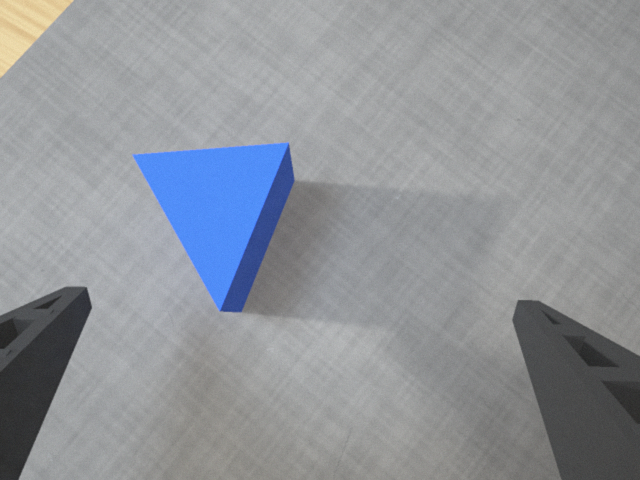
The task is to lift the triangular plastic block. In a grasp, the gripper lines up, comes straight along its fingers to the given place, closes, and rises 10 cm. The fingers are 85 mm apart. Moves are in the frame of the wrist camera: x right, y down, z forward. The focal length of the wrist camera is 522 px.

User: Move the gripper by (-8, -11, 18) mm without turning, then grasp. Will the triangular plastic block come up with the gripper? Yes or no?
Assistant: Yes

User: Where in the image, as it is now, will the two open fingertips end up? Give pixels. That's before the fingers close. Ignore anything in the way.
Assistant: (90, 240) and (451, 251)
